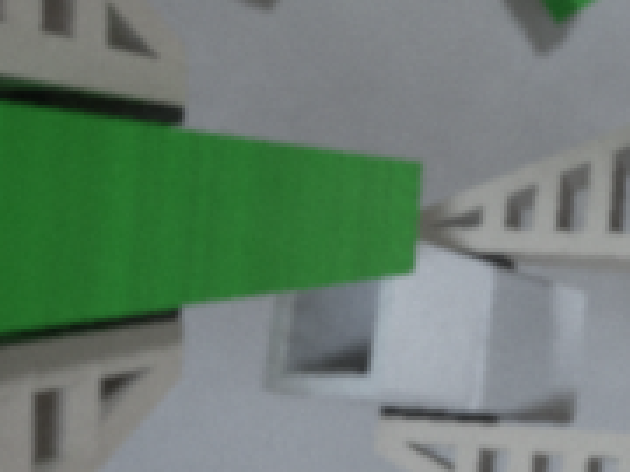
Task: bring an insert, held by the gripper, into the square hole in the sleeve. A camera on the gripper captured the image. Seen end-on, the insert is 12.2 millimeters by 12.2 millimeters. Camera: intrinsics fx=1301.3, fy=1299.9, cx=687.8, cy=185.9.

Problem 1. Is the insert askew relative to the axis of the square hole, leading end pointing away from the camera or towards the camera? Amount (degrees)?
26 degrees away

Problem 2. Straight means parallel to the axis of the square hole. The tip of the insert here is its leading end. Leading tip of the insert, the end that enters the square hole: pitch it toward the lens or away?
Toward the lens

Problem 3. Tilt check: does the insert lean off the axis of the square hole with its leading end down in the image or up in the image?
Up

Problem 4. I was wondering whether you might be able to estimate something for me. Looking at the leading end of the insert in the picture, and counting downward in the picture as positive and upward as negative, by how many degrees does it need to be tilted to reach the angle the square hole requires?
+7°

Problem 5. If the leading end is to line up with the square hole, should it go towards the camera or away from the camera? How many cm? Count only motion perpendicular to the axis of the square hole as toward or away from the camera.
0.98 cm away

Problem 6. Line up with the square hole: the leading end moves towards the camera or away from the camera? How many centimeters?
0.98 cm away

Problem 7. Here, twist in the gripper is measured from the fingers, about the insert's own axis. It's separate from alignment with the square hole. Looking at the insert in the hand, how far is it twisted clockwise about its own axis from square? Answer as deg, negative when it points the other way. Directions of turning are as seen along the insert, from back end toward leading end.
3

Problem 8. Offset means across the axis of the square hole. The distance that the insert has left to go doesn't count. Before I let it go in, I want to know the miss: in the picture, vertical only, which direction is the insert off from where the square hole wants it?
Up

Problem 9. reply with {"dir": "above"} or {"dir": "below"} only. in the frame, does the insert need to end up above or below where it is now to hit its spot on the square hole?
{"dir": "below"}
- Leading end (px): (365, 214)
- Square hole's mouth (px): (330, 314)
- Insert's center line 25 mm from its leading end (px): (269, 213)
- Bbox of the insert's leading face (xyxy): [307, 155, 423, 274]
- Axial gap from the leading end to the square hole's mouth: 0.89 cm
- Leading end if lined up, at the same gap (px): (273, 302)
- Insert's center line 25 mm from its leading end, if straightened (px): (179, 156)
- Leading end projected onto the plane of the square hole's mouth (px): (418, 231)
